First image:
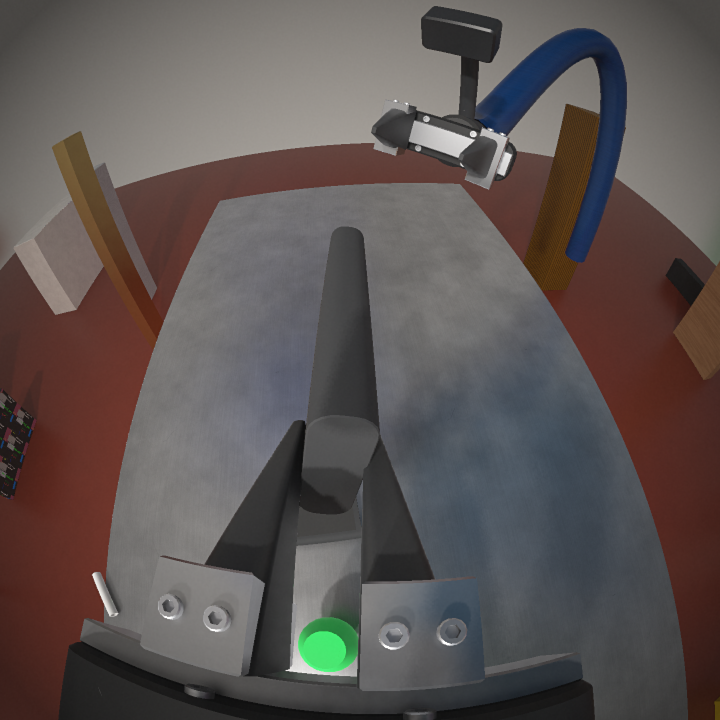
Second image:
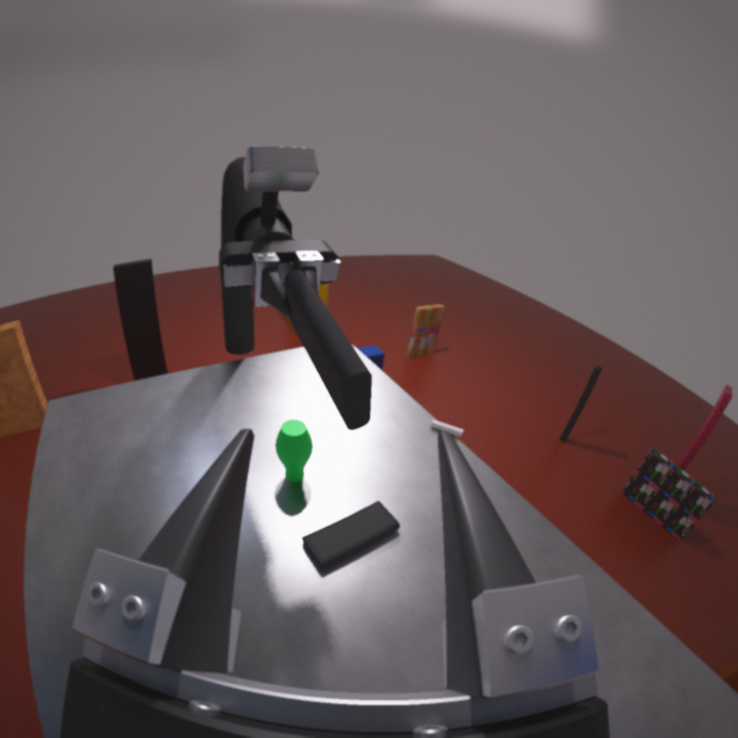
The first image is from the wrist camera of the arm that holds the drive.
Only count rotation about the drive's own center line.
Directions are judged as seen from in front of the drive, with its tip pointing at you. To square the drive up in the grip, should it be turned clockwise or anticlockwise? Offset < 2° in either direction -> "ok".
clockwise
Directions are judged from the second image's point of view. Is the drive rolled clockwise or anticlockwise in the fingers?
anticlockwise
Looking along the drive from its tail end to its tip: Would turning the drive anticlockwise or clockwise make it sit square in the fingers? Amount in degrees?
12° anticlockwise
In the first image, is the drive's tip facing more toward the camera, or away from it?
away
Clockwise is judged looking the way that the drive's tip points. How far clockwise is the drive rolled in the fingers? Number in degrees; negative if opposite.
12
